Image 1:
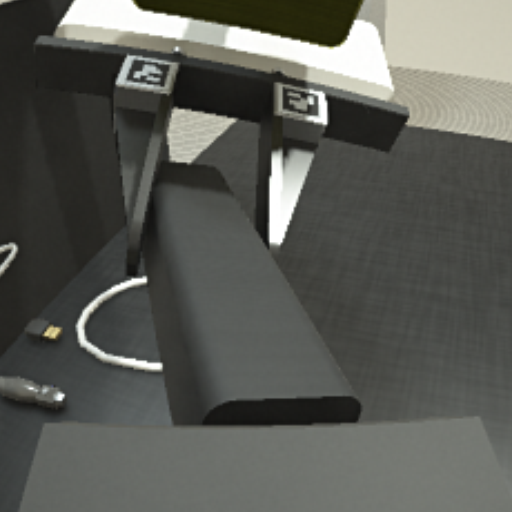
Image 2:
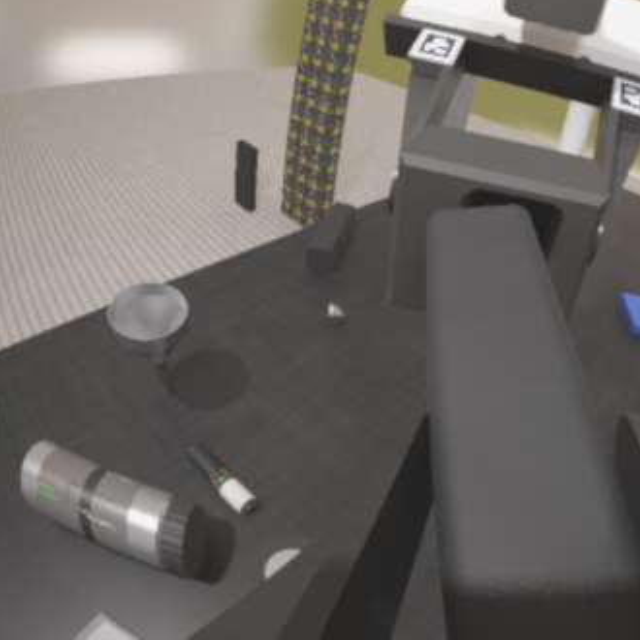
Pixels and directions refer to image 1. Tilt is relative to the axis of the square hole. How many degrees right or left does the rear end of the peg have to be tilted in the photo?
13° right.
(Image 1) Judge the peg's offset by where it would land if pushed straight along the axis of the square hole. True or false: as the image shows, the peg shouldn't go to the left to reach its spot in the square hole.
False
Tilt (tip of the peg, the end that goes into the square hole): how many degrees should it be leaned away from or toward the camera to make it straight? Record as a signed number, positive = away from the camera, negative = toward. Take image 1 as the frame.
4°
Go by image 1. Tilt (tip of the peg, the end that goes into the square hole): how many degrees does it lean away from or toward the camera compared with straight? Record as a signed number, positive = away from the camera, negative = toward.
-4°
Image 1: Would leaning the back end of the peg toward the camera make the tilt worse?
No
